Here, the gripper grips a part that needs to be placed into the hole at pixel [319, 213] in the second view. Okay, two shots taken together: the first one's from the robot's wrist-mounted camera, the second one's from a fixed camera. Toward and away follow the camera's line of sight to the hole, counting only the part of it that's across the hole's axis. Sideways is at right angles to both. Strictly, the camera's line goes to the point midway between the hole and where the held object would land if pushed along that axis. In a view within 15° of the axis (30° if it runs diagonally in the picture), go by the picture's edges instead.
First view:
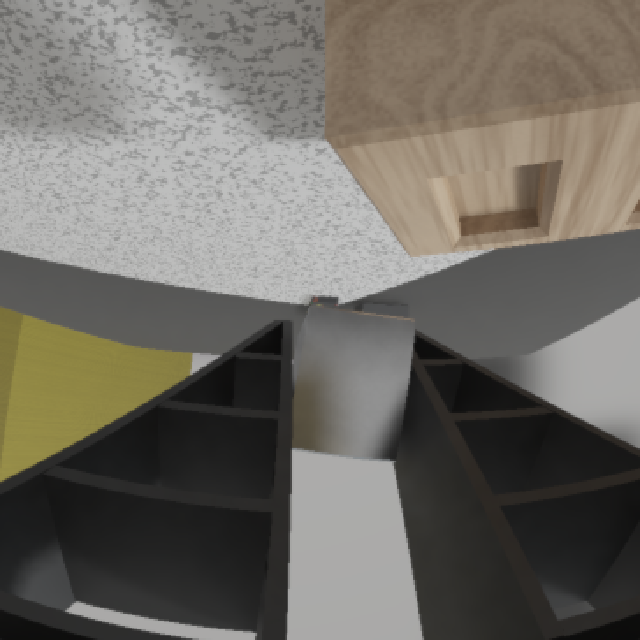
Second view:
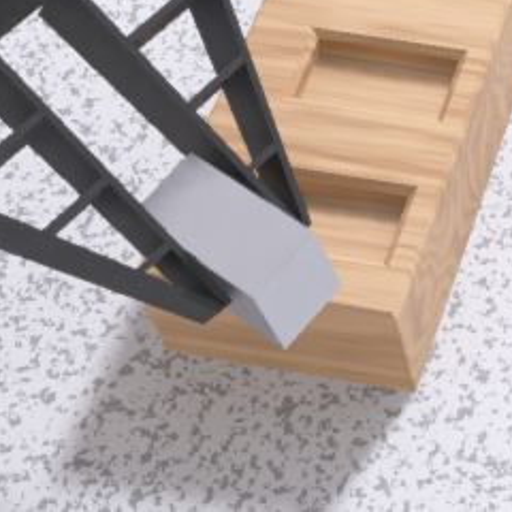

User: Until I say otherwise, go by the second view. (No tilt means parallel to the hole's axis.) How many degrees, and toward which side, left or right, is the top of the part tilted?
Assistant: 6 degrees, left
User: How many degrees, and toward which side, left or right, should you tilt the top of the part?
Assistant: 6 degrees, right
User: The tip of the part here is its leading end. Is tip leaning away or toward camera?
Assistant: away
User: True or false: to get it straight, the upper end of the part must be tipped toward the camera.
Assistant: False
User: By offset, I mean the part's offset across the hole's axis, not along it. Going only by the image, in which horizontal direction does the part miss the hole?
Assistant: Leftward
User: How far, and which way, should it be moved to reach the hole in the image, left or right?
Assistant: 17 mm right
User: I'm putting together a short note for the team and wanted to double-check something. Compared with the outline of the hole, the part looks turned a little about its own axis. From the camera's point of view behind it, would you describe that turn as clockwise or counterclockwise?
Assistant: Clockwise
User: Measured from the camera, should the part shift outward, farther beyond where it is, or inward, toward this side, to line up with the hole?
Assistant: Outward
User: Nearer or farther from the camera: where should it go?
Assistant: farther
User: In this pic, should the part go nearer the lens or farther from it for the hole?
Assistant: Farther
